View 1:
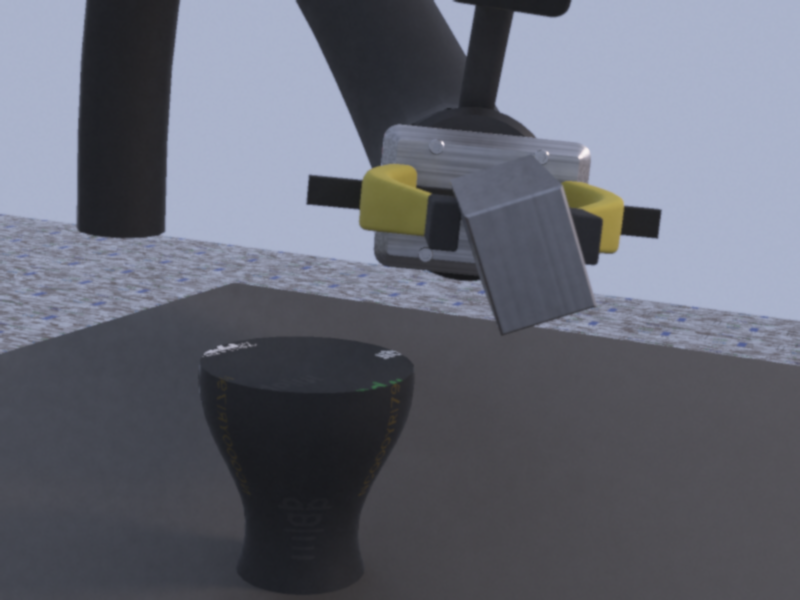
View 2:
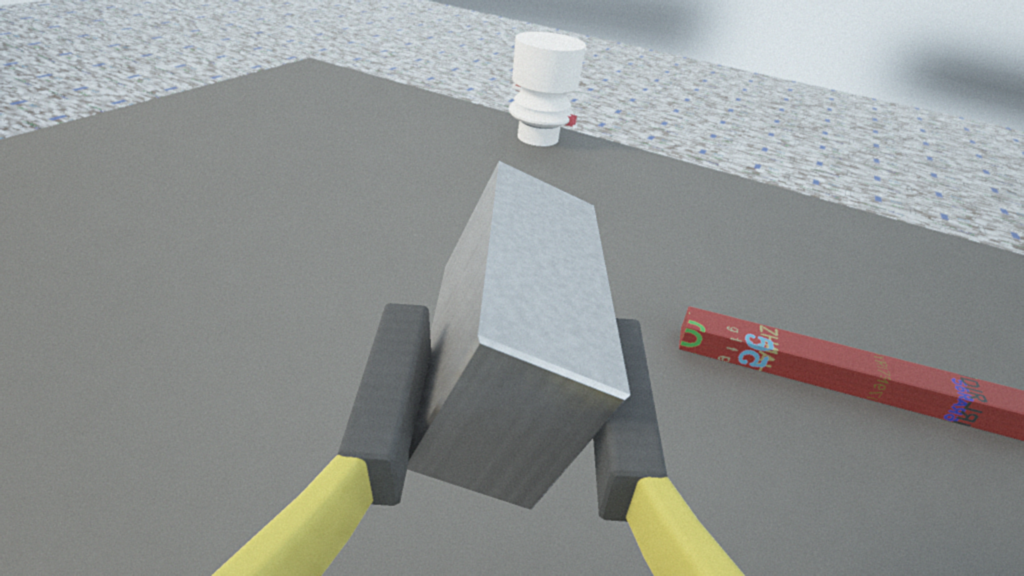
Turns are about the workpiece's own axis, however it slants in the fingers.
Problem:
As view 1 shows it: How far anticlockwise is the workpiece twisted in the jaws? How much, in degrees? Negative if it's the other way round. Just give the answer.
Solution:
23
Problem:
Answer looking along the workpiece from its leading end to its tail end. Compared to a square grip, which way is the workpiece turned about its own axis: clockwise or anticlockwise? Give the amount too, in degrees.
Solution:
Anticlockwise, 23 degrees
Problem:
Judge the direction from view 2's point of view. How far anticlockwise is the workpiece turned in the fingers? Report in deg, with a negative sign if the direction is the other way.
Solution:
-23
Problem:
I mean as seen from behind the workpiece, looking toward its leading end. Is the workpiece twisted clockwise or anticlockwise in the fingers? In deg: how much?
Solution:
Clockwise, 23 degrees
